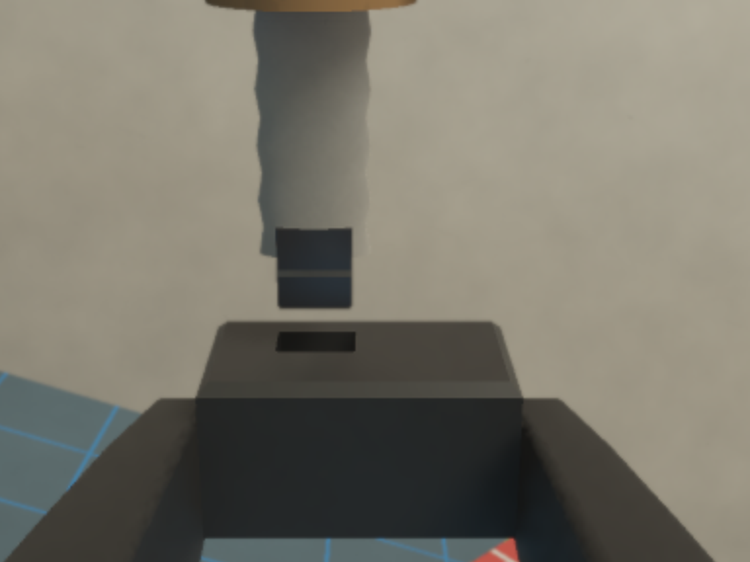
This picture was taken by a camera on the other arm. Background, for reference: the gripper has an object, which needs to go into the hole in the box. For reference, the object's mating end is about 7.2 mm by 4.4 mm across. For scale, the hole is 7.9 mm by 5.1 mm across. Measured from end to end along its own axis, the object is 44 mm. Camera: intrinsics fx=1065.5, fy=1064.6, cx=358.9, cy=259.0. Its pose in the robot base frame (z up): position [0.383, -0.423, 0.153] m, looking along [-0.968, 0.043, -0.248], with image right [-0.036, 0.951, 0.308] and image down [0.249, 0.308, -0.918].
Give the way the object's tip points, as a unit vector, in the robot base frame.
[-0.08, 0.30, -0.95]
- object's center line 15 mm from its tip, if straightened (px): [313, 151]
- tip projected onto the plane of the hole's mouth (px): [316, 341]
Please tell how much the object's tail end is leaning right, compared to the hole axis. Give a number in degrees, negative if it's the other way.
0
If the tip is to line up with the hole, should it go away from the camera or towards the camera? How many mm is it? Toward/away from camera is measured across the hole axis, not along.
0 mm
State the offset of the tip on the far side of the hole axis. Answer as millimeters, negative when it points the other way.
0
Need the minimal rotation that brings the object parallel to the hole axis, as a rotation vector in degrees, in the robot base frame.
[0, 0, 0]
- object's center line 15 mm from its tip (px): [313, 151]
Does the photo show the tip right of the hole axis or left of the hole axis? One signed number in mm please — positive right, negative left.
0
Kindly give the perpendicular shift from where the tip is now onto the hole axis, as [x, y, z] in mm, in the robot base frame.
[0.0, 0.0, 0.0]
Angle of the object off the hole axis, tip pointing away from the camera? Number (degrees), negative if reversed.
0
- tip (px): [315, 301]
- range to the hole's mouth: 10.6 cm
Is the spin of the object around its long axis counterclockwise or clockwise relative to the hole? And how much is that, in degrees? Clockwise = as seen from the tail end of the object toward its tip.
0°
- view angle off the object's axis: 69°
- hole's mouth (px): [316, 341]
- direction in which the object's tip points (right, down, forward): [0.00, 0.94, 0.33]
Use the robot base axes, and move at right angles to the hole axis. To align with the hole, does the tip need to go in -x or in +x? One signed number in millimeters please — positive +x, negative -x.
0
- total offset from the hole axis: 0 mm
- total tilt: 0°
